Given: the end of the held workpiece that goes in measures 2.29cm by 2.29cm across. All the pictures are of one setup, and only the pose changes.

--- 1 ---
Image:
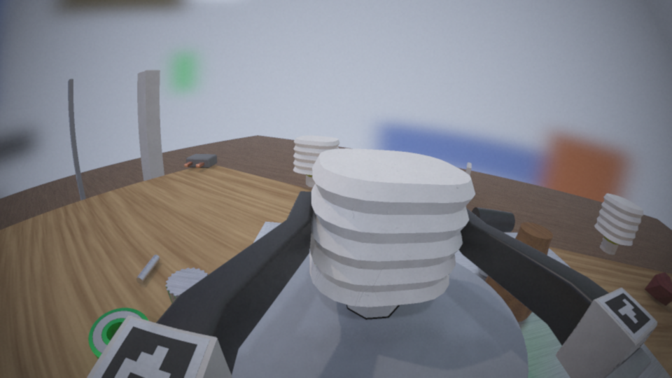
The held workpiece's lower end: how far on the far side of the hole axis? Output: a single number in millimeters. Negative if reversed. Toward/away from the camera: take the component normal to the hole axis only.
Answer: 0.0
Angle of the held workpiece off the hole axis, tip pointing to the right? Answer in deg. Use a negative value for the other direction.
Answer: 0
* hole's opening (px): (371, 300)

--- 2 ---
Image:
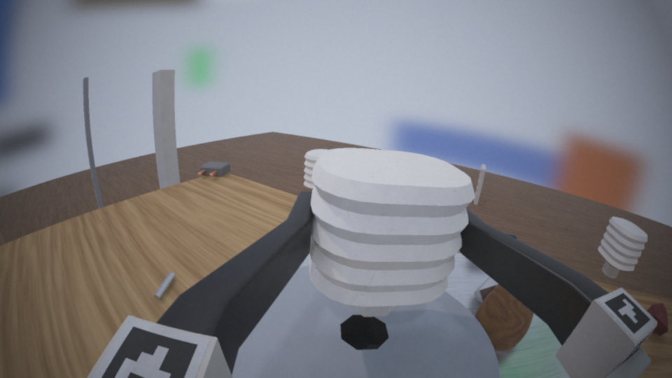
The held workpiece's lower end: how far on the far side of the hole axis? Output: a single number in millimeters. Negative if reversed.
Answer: 0.0
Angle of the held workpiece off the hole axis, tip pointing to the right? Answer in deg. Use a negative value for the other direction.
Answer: 0
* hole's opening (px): (364, 331)

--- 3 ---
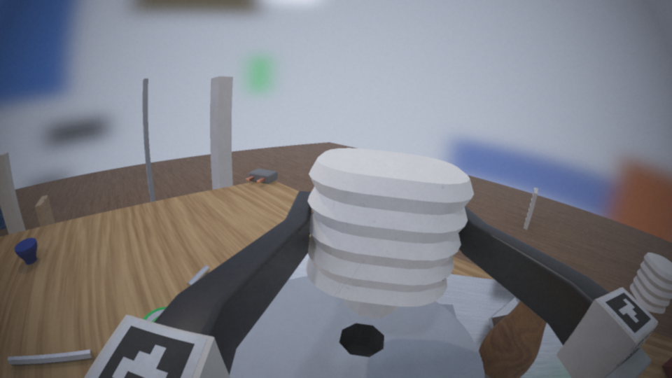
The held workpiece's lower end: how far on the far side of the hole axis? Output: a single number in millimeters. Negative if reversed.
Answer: -6.0
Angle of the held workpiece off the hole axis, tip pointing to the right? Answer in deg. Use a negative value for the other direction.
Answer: 0
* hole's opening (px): (362, 339)

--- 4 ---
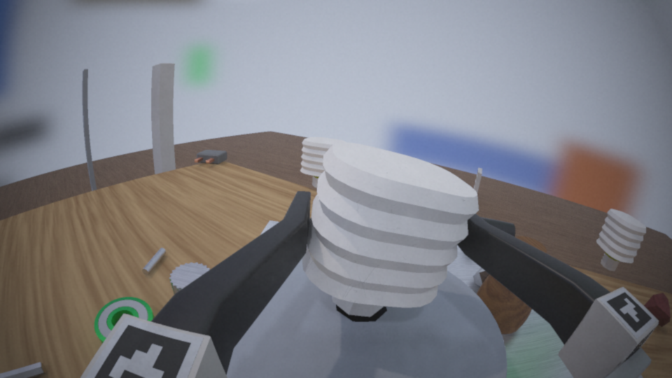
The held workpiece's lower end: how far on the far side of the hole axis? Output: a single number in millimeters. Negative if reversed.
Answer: -3.7
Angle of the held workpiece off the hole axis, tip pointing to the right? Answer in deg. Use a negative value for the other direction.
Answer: -8
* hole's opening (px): (361, 303)

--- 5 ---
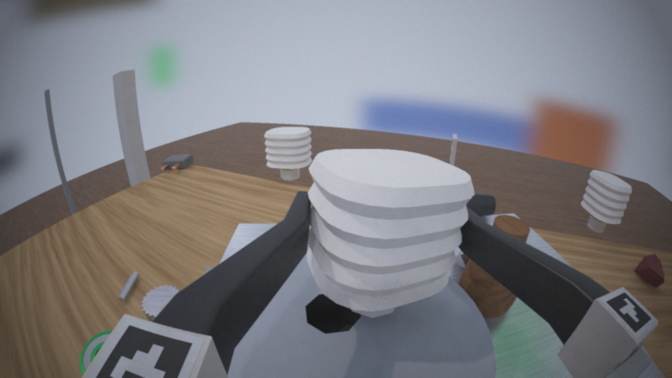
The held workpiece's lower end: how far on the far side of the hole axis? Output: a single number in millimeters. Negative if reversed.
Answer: +5.5
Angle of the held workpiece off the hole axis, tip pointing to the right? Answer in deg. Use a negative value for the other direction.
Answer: -3
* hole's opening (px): (332, 311)

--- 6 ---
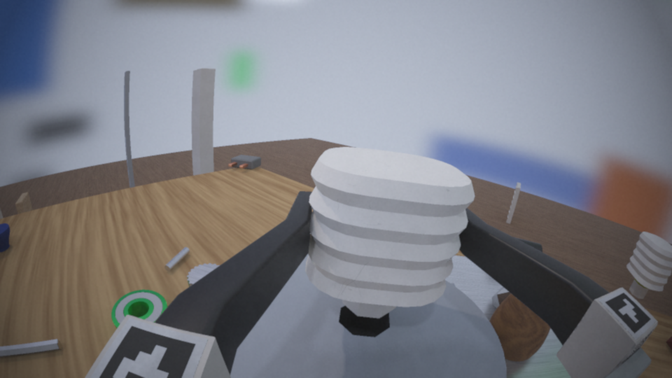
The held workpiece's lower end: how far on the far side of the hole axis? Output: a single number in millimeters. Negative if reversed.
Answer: 0.0
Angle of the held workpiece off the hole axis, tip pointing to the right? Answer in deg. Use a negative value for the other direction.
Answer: 0
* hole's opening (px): (364, 317)

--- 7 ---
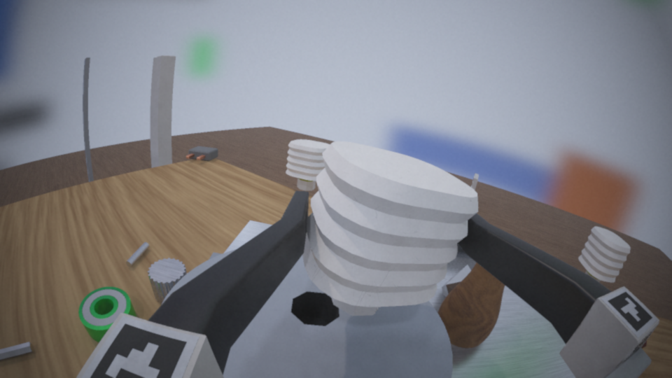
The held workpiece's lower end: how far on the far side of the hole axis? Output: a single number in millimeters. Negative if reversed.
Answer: -5.5
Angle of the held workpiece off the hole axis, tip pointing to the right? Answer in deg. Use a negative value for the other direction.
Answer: -7
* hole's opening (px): (315, 307)

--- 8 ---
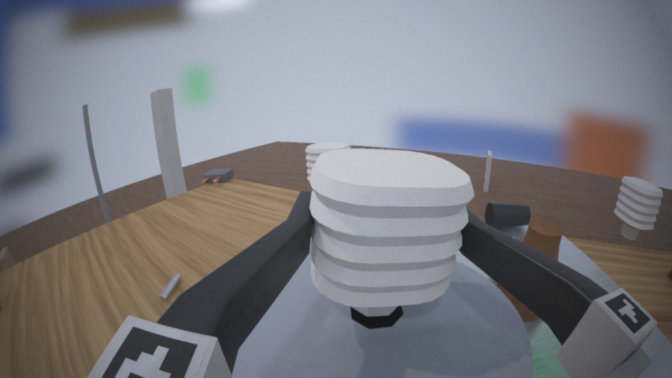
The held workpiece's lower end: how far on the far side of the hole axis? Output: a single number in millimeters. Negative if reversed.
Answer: +1.2
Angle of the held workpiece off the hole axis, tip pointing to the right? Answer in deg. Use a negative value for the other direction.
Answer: -4
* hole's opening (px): (376, 309)
